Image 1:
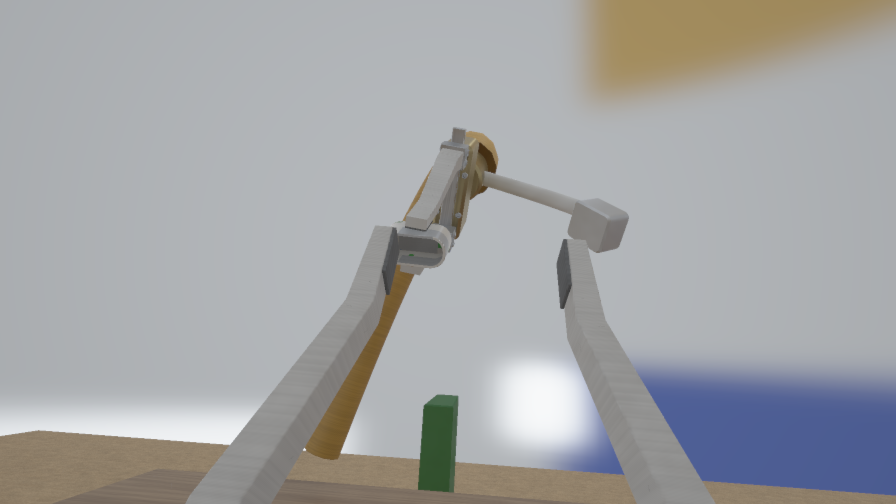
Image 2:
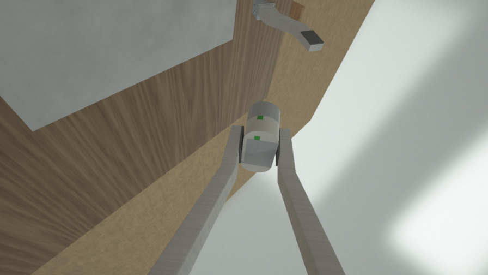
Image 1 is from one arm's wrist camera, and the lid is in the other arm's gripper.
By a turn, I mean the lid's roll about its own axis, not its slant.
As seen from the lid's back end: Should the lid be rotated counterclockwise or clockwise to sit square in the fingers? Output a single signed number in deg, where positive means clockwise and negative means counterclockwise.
-5
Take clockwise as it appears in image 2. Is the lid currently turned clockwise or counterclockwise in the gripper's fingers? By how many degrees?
5 degrees clockwise
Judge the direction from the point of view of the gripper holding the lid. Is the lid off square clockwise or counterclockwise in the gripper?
clockwise
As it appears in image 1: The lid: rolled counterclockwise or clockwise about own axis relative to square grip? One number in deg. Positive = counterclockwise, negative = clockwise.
5
